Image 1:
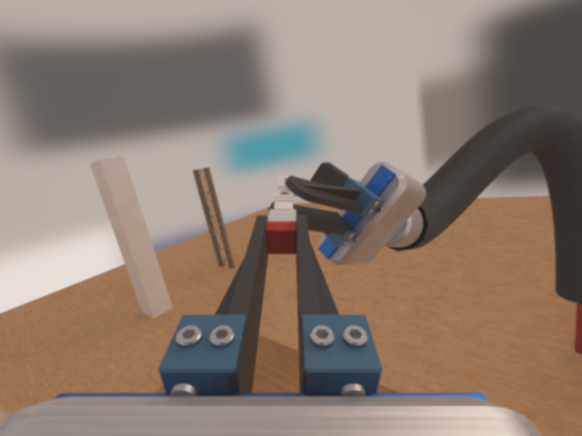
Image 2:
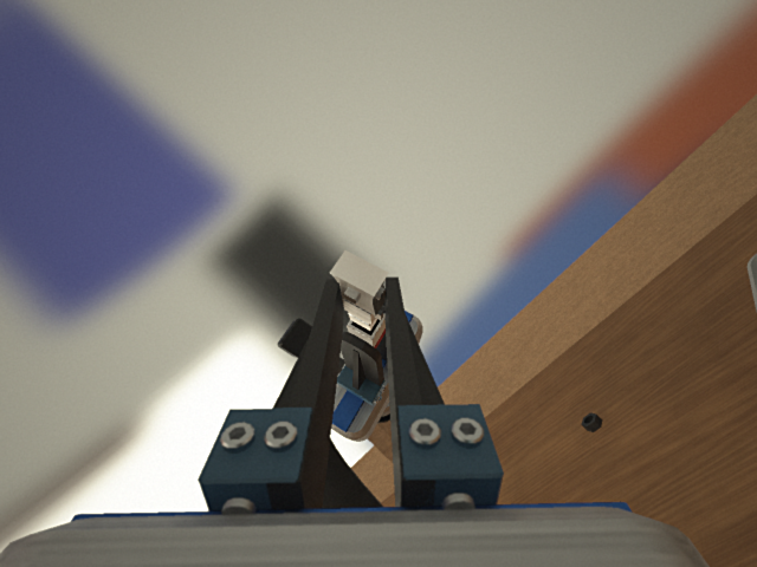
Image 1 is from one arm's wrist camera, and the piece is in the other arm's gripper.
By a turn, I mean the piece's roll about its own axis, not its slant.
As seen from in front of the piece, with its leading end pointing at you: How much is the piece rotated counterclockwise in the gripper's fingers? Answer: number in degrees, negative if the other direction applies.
31
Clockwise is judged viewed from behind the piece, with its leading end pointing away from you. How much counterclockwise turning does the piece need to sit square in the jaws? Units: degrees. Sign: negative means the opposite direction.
31
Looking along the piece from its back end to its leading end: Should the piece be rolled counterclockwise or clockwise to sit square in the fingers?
counterclockwise
